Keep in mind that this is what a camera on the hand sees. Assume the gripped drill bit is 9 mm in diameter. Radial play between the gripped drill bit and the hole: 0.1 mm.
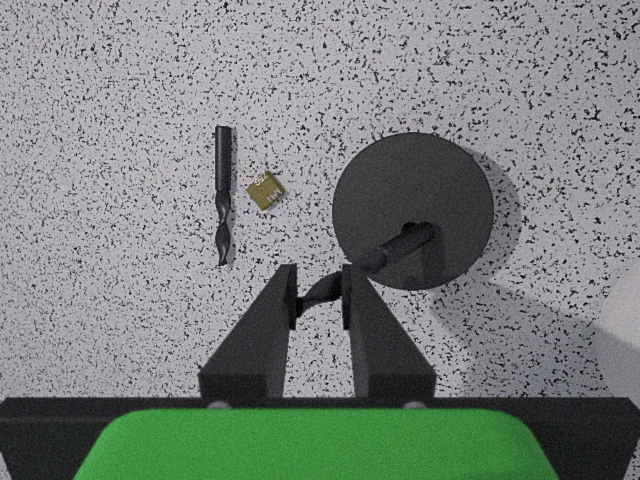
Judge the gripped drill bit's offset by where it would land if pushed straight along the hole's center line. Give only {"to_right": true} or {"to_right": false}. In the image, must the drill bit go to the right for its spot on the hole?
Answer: {"to_right": false}
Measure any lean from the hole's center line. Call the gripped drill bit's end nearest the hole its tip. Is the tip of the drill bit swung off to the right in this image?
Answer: Yes.
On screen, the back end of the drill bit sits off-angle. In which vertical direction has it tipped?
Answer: Down
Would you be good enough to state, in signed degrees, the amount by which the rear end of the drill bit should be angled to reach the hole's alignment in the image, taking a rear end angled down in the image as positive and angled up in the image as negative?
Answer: -10°
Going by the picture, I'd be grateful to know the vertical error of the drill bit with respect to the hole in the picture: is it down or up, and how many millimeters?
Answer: Up, 1 mm
